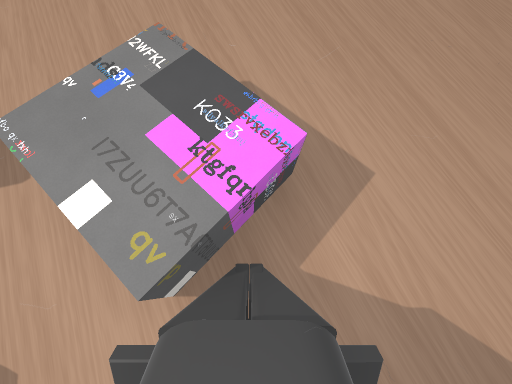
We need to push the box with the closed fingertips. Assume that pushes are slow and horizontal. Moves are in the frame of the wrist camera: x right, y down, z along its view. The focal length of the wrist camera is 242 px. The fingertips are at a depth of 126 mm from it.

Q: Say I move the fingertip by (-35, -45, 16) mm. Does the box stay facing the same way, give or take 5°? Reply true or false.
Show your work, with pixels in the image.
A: The push goes from (249, 275) to (190, 189).
In the image, it goes mostly up.
The center of mass is at (165, 153). Projected to the push's height, it's at (170, 161).
The push's line passes through the center of mass.
Pushing up, through the center of mass, slides it with almost no turn.
Answer: true
